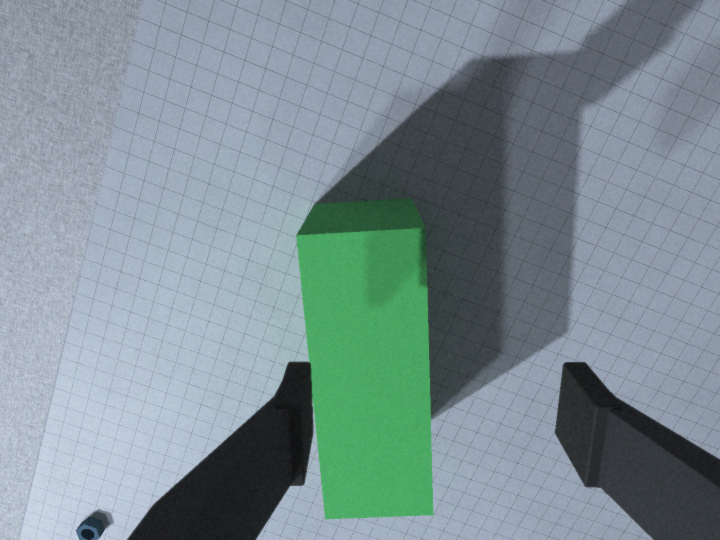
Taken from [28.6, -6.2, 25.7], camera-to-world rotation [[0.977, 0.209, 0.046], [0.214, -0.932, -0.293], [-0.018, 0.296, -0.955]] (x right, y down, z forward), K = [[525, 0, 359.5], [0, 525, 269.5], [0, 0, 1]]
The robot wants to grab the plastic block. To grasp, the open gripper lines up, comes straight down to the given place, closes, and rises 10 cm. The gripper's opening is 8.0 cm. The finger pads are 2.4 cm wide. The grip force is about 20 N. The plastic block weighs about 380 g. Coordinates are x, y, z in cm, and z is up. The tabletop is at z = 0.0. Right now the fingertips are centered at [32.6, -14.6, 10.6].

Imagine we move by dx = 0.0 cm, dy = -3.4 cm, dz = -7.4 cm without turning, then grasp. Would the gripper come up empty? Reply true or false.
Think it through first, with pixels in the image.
Open fingertips: [315, 377] and [482, 377]
Their height above the table: 3.2 cm
Way in: clear.
The fingers overlap it by 3.5 cm from their tips.
Width at the pads: 5.0 cm
Once gripped, the pads press on it about 5° from head-on.
Weight: about 380 g
Center of mass: [370, 351], 1.5 cm horizontally from the middle of where it's gripped
The pads can hold that.
Answer: false

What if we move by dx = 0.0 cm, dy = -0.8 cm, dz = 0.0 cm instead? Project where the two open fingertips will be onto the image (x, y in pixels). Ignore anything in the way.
[308, 418] and [550, 419]

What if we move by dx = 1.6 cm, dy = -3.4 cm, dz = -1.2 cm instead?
[341, 469] and [558, 470]

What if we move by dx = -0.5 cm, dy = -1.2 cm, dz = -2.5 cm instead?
[300, 387] and [512, 387]

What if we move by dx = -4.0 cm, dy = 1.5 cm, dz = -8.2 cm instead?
[252, 259] and [425, 258]
